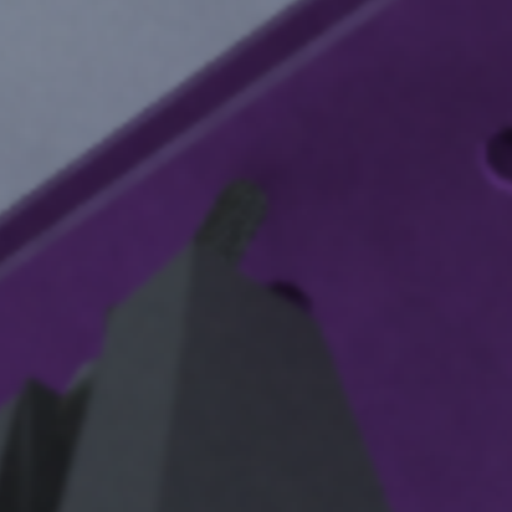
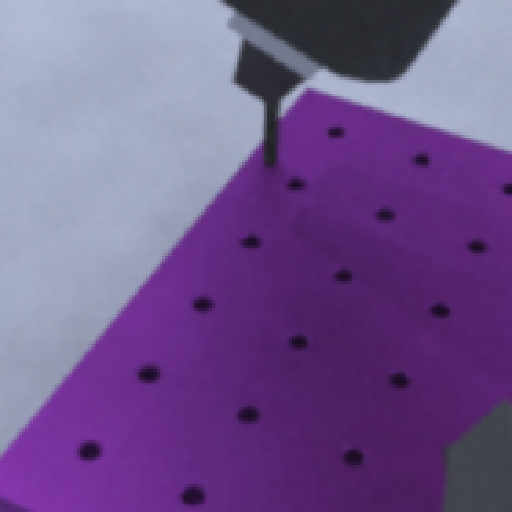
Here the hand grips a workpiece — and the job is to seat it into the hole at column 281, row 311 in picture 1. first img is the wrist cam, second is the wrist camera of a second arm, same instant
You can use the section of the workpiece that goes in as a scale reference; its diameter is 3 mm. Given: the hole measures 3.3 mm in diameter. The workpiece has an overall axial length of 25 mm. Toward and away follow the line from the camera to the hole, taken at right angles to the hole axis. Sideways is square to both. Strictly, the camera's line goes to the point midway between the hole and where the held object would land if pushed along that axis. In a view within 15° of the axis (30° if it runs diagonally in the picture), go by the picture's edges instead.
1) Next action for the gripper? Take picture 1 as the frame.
Move the workpiece 0.49 cm right and 0.53 cm away from the camera. Then guide it straight in.
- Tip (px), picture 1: [244, 201]
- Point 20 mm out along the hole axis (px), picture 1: [187, 501]
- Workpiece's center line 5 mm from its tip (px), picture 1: [221, 240]
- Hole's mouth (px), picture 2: [295, 183]
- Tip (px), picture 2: [269, 162]
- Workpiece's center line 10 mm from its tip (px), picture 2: [271, 119]
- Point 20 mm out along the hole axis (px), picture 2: [300, 95]
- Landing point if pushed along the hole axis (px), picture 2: [269, 163]
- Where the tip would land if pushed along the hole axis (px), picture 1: [245, 198]
